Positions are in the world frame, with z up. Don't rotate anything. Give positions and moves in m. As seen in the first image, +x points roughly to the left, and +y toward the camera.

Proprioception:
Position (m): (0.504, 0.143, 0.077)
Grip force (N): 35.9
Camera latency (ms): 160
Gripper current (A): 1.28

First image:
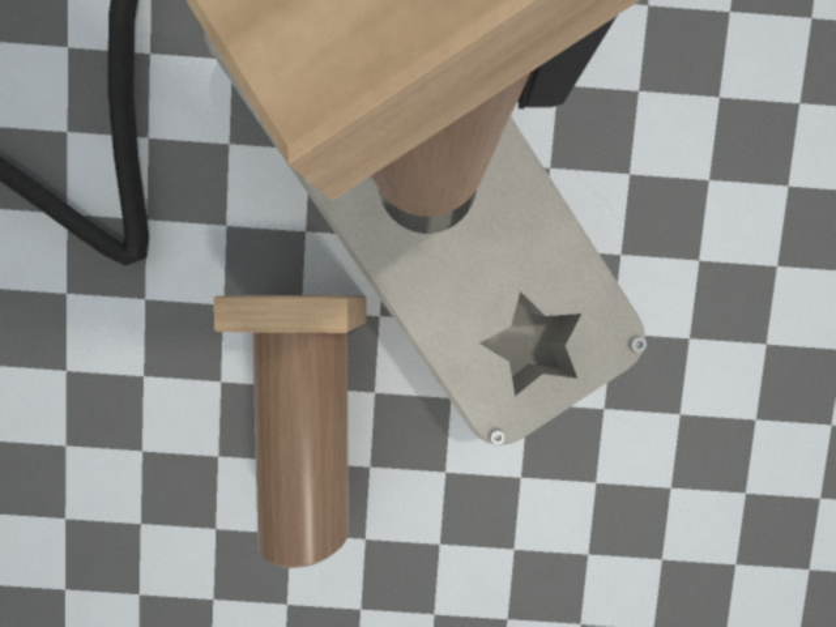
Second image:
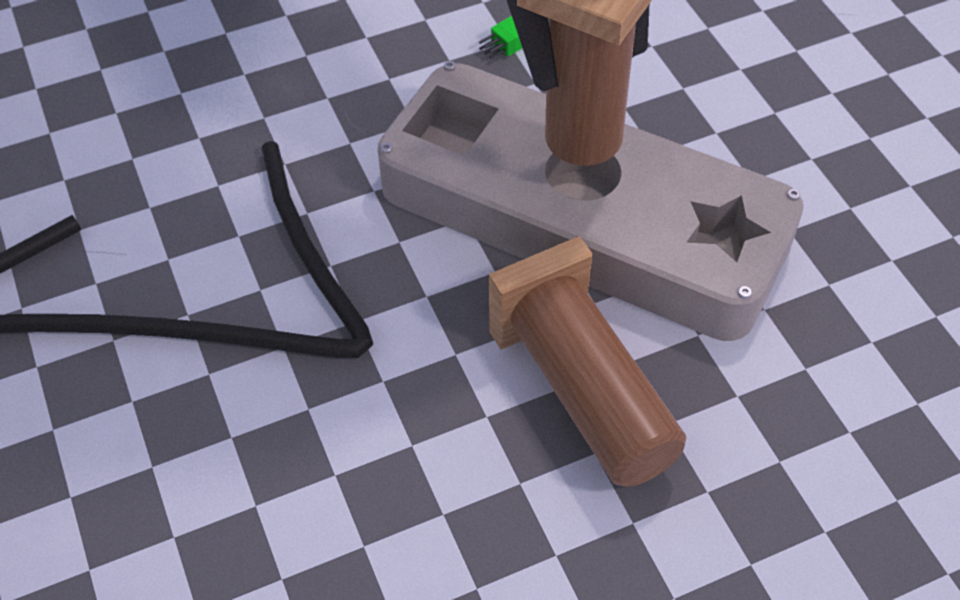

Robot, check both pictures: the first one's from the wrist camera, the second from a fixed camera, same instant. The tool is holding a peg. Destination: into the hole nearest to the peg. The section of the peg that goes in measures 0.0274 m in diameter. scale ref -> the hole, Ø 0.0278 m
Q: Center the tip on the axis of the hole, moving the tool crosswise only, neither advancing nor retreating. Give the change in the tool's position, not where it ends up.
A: (0.000, 0.001, 0.000)
